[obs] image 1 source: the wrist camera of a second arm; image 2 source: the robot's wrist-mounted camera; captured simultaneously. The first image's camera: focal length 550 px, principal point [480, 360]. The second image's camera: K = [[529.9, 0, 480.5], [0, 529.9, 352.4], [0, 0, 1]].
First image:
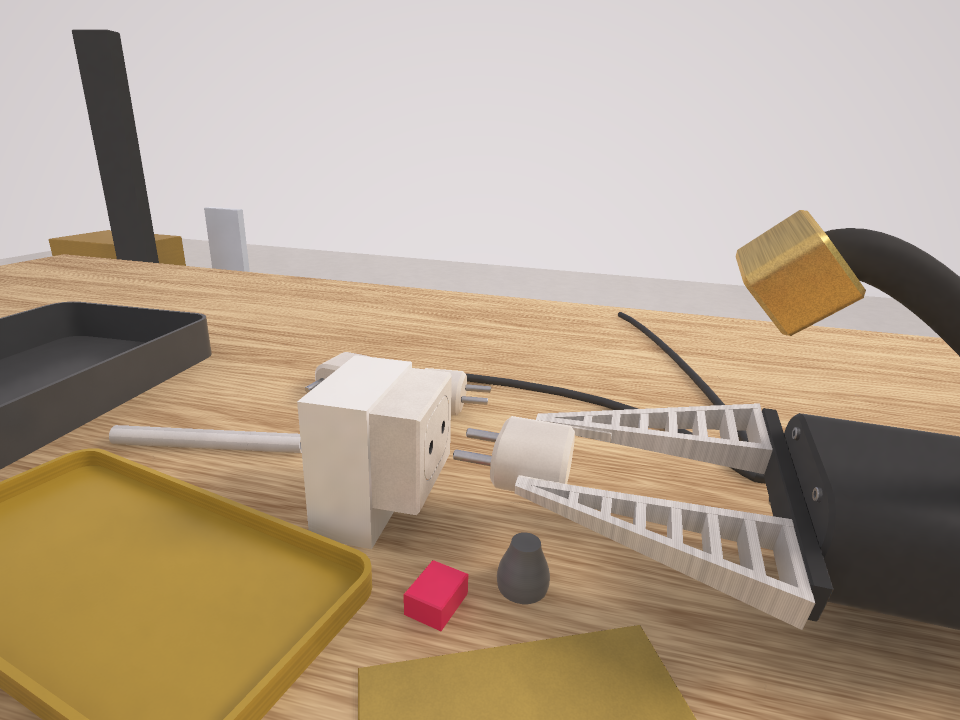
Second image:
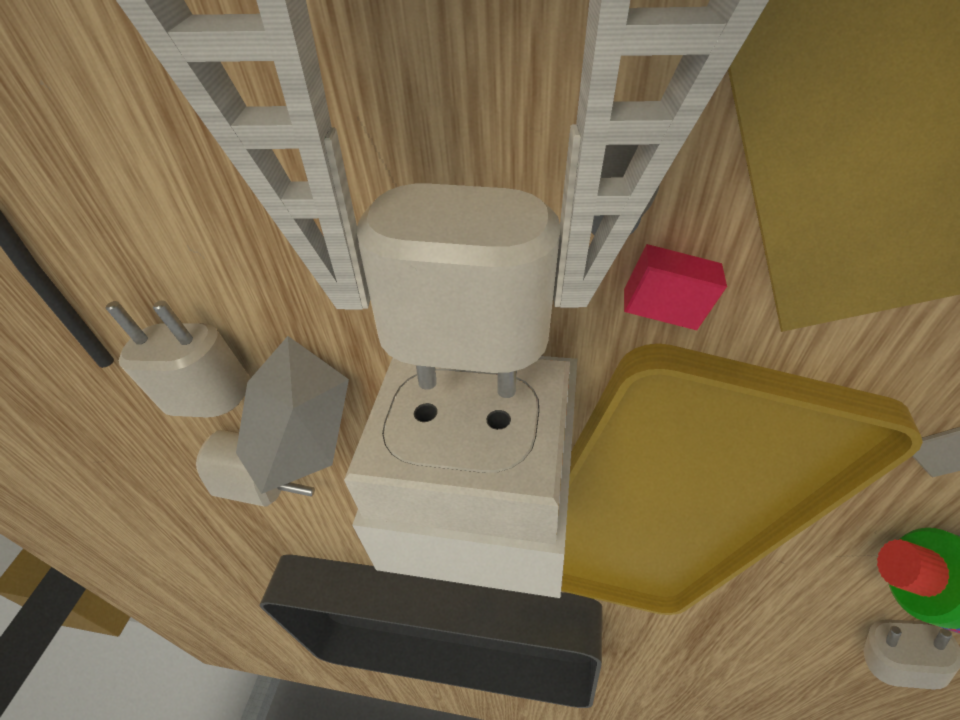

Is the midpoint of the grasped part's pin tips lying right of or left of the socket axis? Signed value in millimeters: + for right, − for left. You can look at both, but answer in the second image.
2

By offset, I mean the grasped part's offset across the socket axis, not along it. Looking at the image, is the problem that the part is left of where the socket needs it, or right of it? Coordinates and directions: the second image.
It's right of it.

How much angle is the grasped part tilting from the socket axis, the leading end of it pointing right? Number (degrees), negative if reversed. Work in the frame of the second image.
-3

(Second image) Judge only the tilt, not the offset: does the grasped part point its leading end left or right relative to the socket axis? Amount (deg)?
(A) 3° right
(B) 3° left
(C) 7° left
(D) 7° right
B

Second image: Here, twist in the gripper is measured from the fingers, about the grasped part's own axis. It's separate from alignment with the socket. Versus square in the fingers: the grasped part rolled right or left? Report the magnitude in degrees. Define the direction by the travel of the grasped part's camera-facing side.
8° left
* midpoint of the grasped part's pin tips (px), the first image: [460, 443]
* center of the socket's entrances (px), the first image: [437, 436]
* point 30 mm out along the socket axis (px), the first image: [504, 446]
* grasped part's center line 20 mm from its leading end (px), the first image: [505, 451]
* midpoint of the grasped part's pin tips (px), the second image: [466, 388]
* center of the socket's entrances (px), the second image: [461, 416]
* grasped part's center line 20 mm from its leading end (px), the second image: [463, 326]
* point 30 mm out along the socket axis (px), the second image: [447, 330]
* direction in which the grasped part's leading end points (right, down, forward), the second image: [0.01, 0.70, 0.72]
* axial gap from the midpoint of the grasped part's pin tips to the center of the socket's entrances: 11 mm
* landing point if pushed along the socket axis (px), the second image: [470, 416]
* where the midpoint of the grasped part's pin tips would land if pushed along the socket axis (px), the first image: [435, 439]
